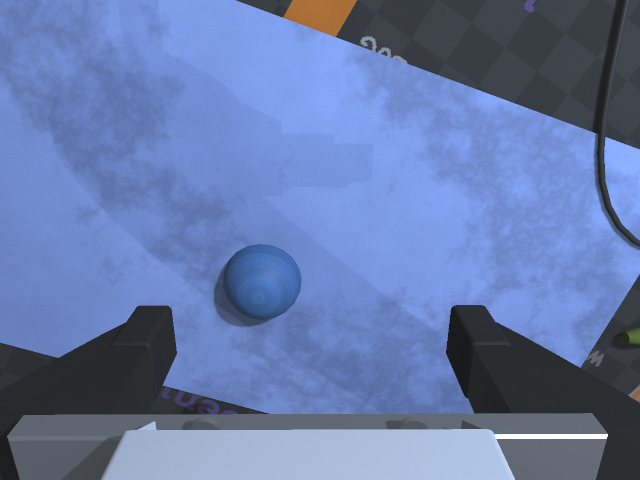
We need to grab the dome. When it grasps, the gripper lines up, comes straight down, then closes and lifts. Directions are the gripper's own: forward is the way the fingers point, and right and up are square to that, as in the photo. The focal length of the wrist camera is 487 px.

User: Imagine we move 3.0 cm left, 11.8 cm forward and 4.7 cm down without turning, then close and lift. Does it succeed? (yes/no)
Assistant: no
